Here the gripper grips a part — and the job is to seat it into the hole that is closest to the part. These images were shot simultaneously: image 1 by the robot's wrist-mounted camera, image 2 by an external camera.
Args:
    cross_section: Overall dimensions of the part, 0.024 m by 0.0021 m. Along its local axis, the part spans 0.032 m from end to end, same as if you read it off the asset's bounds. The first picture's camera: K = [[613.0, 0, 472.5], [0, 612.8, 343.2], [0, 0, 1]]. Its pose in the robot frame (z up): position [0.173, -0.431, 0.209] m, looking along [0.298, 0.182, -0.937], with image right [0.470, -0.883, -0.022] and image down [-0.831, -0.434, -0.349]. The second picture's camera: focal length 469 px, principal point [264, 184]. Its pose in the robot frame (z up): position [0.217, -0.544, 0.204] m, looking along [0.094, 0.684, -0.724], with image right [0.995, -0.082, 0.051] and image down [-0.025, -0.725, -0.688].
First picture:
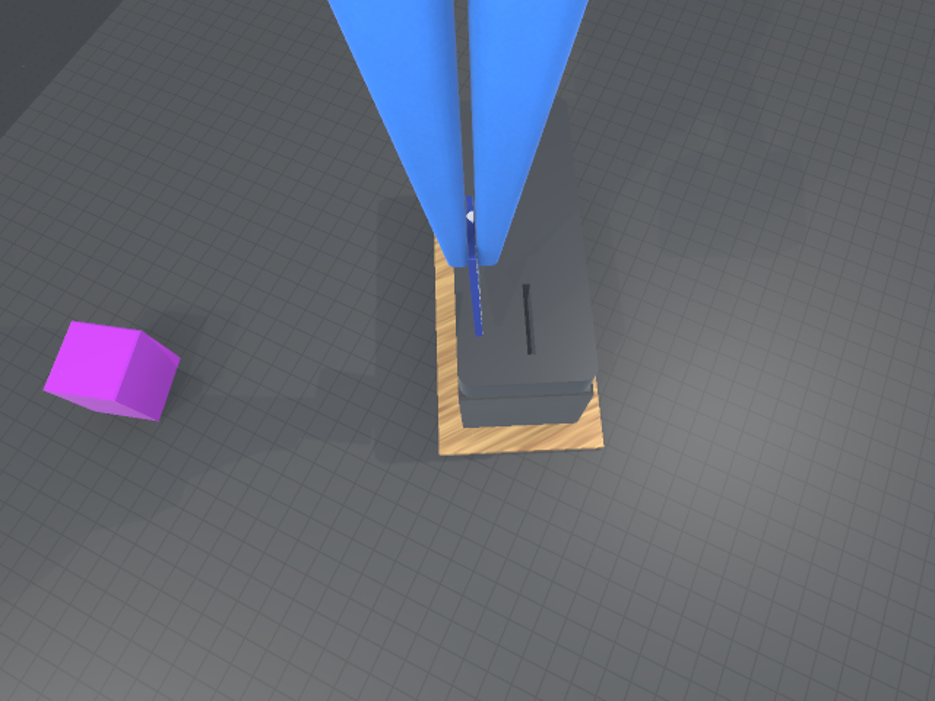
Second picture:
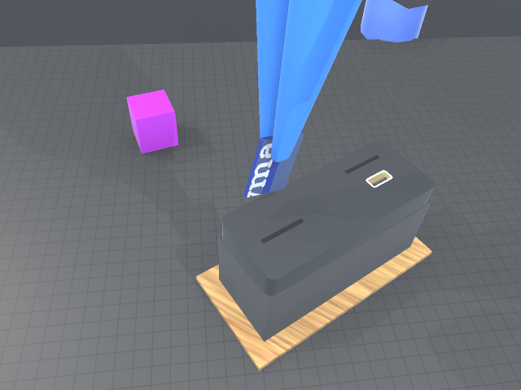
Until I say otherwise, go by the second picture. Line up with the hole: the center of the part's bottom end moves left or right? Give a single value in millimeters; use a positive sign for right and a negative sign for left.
10
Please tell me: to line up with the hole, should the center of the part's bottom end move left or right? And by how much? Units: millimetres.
Right, 10 mm
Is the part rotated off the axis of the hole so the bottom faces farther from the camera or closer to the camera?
Closer
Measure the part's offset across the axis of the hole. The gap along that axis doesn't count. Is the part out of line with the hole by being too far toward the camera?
No
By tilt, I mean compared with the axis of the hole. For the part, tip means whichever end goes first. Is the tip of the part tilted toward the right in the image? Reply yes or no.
no
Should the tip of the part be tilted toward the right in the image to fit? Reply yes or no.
yes
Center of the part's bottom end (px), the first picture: [477, 304]
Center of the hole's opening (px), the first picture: [528, 318]
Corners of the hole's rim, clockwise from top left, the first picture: [522, 284], [530, 283], [535, 354], [527, 354]
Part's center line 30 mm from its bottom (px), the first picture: [471, 231]
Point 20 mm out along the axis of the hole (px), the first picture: [533, 291]
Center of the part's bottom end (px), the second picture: [264, 191]
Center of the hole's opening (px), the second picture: [282, 230]
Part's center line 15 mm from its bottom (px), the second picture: [273, 166]
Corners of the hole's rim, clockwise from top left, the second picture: [260, 240], [301, 218], [304, 221], [263, 243]
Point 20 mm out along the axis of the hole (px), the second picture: [286, 203]
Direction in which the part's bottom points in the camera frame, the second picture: [-0.25, 0.79, 0.56]
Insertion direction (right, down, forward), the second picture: [-0.05, 0.69, 0.72]
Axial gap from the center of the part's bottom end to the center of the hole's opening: 12 mm
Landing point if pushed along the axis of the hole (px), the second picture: [263, 208]
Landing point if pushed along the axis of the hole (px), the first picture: [478, 320]
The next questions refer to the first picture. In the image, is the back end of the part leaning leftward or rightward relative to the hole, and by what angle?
Leftward, 4°
